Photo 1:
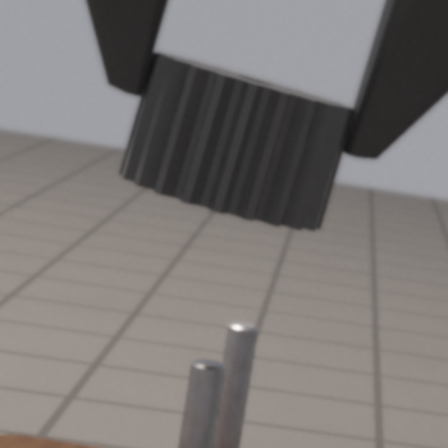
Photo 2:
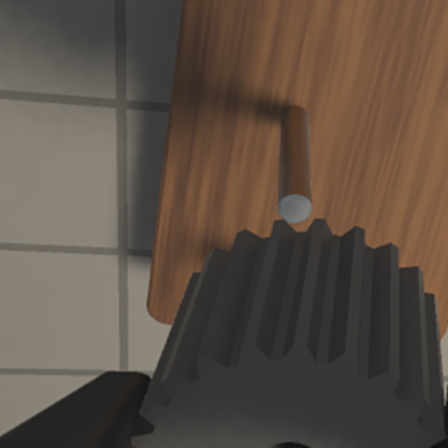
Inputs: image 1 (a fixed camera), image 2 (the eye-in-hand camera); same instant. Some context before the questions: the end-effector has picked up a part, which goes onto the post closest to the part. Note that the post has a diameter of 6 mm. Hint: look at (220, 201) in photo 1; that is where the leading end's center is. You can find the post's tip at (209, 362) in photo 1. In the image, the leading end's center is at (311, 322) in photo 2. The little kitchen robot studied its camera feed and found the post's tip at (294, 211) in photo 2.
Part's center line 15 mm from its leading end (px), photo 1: (245, 116)
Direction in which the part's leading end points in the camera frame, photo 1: [-0.28, 0.96, 0.03]

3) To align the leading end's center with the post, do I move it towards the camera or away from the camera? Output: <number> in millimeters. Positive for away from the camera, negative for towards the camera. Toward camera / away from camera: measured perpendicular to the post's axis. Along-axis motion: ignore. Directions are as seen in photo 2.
1

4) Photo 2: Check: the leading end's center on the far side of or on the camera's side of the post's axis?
Camera's side
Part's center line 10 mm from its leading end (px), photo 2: (303, 380)
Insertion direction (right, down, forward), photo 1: [-0.17, 0.98, 0.07]

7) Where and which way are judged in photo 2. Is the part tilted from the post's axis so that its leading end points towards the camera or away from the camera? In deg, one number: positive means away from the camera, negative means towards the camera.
-1
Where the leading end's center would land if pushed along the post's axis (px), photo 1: (195, 362)
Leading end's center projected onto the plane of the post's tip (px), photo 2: (308, 206)

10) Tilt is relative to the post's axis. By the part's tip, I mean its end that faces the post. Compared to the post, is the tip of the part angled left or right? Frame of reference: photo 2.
Right.

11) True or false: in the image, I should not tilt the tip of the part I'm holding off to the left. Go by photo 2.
False
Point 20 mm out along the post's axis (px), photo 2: (294, 289)
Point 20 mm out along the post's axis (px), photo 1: (227, 248)
